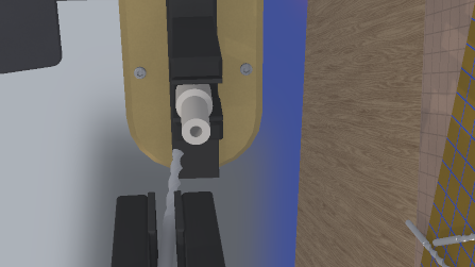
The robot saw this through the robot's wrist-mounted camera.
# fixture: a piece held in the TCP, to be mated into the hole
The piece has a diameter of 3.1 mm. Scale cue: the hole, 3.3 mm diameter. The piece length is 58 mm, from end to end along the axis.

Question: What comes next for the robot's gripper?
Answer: Tilt the piece's rear end 3° right, pivoting on its leading end. Move the piece 5.0 mm right and 4.8 mm towards the camera. Then slide it straight in.
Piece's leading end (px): [178, 152]
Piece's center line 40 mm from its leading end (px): [167, 241]
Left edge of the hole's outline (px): [190, 132]
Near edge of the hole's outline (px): [195, 126]
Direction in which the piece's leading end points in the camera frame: [0.06, -0.34, 0.94]
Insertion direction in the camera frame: [0.00, -0.34, 0.94]
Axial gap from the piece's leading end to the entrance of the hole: 1.9 mm
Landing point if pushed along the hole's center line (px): [178, 148]
